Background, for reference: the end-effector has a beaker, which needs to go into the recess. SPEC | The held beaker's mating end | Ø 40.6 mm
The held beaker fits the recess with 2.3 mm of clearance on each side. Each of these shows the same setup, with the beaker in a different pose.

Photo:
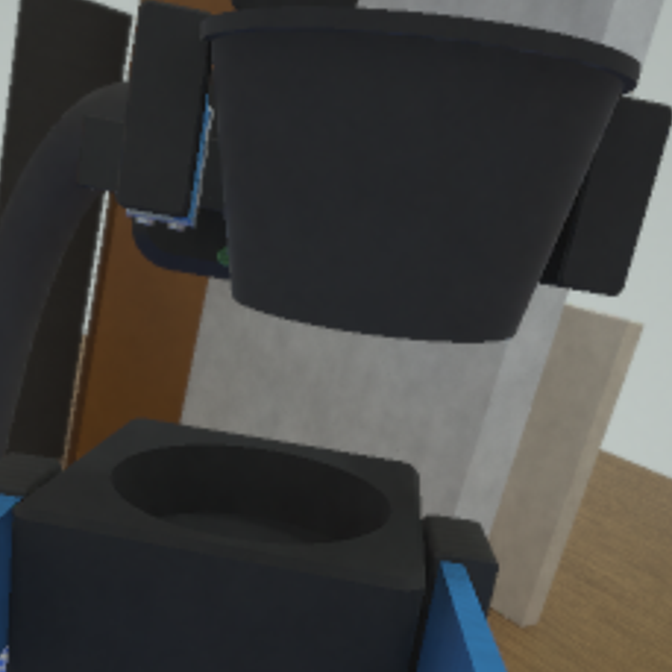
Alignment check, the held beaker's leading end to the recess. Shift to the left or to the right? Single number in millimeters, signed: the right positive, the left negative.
-14.0

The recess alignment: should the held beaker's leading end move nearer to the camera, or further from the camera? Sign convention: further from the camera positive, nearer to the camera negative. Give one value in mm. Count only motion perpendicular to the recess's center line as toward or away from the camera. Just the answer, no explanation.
4.3

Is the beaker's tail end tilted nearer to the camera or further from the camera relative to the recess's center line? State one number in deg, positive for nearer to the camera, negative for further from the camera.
2

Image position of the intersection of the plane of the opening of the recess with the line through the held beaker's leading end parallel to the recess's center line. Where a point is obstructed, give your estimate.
x=338, y=509

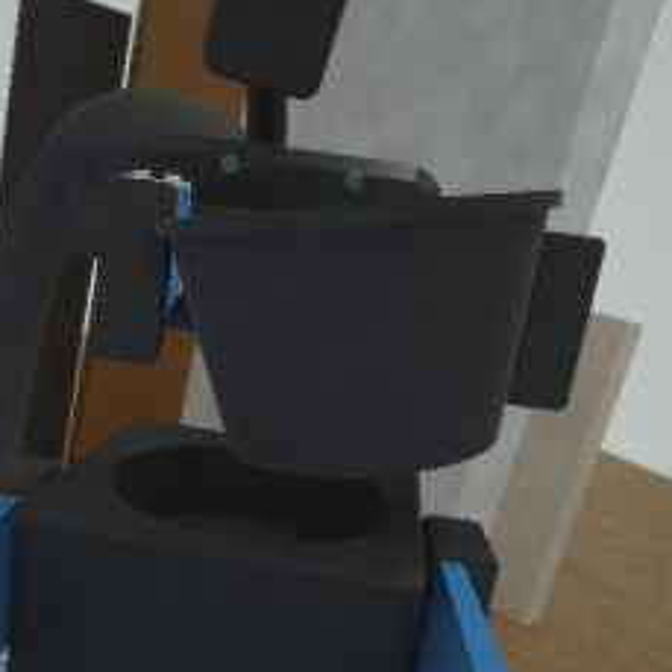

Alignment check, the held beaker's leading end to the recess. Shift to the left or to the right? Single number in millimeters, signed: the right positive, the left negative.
-15.6

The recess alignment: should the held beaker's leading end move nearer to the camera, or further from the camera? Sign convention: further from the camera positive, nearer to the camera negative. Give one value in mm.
2.1

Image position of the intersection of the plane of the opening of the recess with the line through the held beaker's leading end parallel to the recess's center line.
x=347, y=506

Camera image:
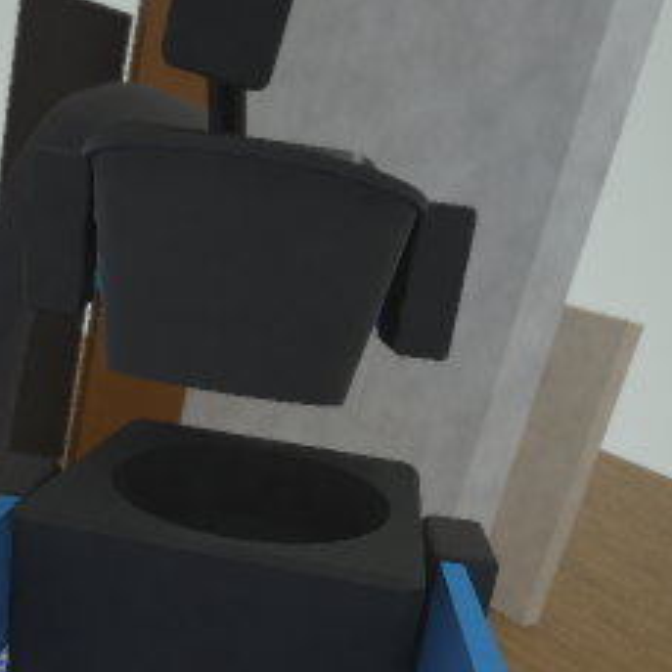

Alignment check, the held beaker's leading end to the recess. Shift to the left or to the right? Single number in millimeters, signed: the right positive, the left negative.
6.5

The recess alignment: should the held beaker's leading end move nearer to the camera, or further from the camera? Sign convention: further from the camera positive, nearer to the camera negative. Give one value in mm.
-11.6

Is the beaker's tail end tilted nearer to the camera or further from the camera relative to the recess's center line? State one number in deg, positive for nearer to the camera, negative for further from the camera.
-9

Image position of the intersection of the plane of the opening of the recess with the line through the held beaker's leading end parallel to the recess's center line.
x=215, y=460
